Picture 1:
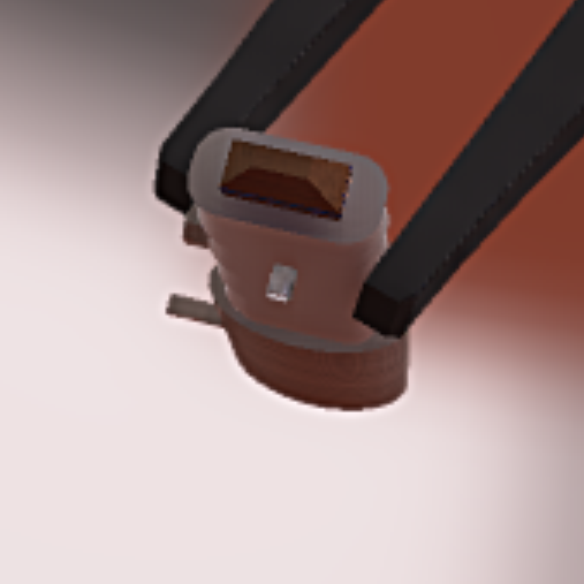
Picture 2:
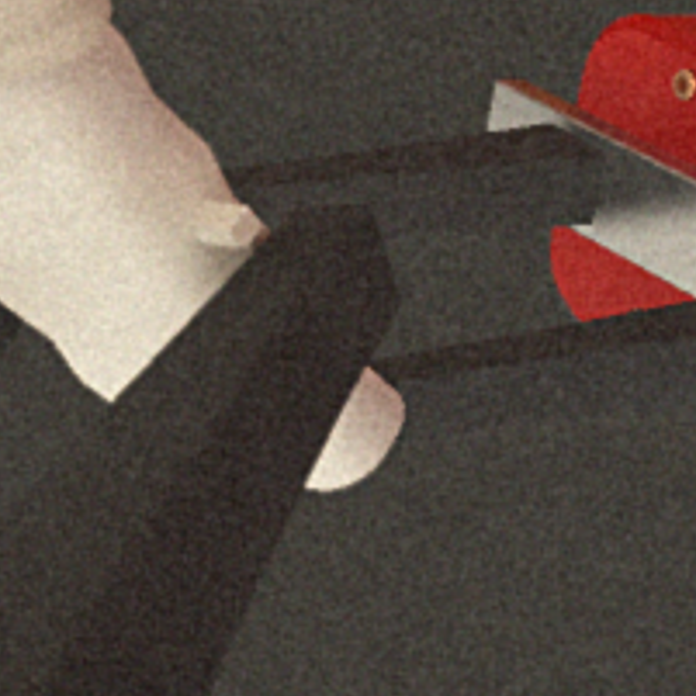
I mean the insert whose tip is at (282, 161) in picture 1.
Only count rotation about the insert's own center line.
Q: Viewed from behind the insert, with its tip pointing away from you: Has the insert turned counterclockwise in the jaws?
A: No

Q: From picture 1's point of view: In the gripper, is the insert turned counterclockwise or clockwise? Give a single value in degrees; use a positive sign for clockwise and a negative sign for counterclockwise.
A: -18.3
